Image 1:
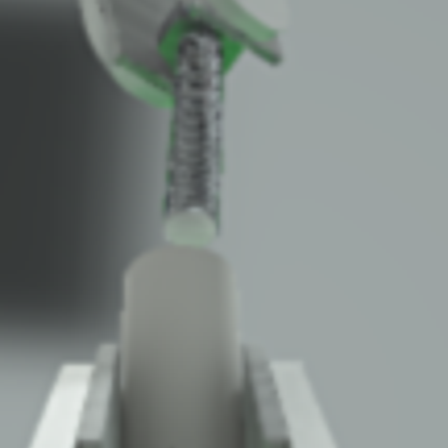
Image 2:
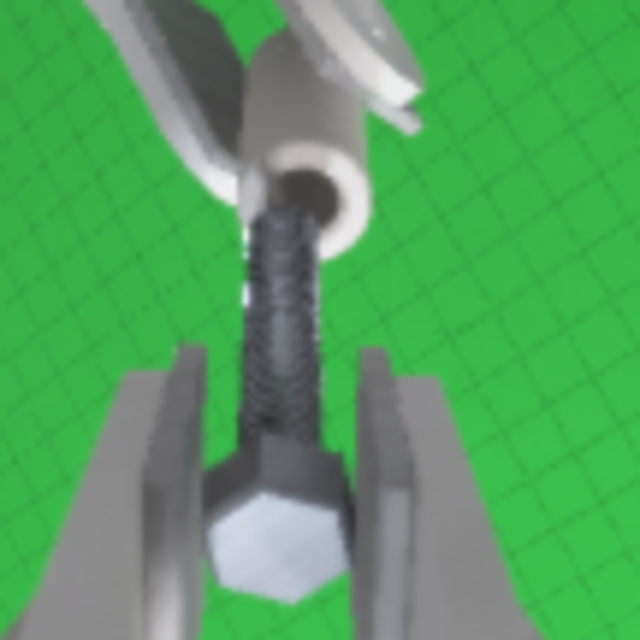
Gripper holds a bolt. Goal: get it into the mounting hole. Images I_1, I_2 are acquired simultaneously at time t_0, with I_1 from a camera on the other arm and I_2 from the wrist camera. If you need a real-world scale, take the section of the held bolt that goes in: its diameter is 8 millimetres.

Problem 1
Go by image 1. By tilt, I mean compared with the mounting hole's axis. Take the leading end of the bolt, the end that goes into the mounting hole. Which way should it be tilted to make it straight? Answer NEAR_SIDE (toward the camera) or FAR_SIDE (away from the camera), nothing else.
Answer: FAR_SIDE
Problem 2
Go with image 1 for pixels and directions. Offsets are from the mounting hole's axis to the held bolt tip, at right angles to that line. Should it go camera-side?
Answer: No.
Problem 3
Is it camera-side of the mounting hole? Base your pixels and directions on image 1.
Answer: Yes.
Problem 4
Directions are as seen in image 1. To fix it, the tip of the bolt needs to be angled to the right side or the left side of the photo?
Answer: It needs to be angled to the right side.
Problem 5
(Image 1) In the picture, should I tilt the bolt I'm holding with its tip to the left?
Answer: No
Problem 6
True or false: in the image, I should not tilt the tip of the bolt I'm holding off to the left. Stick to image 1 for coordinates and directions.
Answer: True
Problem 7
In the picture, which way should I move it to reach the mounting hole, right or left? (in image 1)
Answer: left
